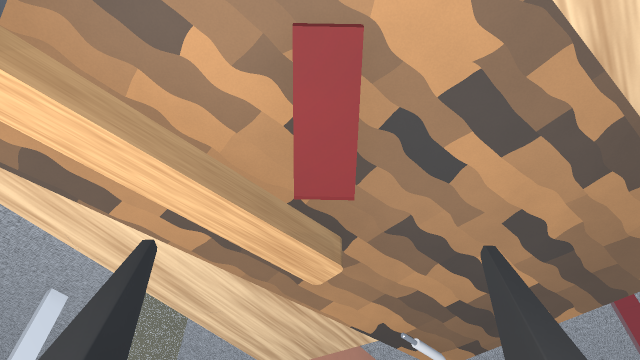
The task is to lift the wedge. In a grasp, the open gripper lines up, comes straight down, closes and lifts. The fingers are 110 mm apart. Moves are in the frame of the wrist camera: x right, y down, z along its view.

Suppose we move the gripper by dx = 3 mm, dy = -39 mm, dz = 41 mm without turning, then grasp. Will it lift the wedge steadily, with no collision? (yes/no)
yes

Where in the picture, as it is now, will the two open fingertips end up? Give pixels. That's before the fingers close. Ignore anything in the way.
(200, 139) and (451, 143)

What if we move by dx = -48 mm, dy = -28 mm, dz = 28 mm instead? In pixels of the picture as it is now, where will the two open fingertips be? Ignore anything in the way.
(65, 164) and (336, 169)

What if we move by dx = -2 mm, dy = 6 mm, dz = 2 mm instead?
(152, 259) and (472, 264)

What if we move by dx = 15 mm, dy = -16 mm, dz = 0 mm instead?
(198, 196) and (524, 201)

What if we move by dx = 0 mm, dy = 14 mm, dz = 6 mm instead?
(162, 282) and (475, 287)

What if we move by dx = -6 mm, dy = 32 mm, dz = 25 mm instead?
(166, 314) and (442, 319)

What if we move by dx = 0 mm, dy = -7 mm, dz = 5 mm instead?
(161, 221) and (476, 226)

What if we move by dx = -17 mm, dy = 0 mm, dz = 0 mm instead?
(104, 243) and (430, 249)
